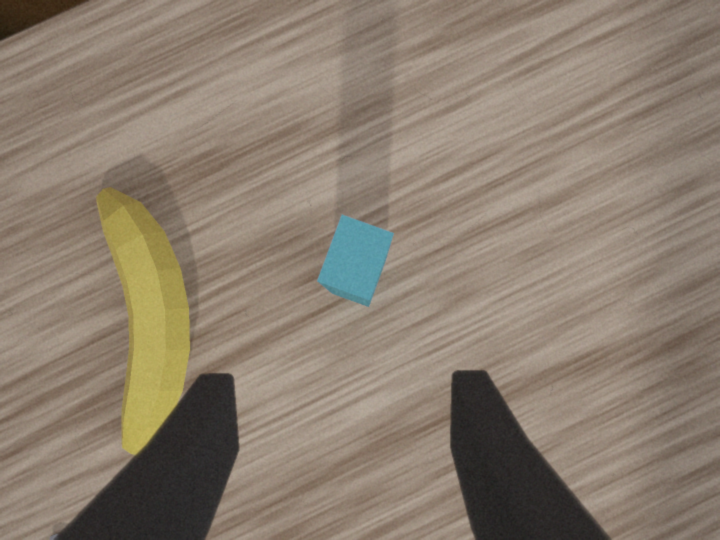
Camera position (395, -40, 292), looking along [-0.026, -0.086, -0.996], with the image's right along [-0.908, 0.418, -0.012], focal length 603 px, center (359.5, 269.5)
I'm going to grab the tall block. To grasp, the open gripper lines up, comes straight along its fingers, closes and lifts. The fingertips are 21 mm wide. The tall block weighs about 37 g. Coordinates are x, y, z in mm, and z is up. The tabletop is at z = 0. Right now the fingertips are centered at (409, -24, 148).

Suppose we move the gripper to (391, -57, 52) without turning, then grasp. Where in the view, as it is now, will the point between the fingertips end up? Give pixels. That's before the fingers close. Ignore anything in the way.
(359, 280)

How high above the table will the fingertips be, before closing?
52 mm

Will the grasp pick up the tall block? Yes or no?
Yes
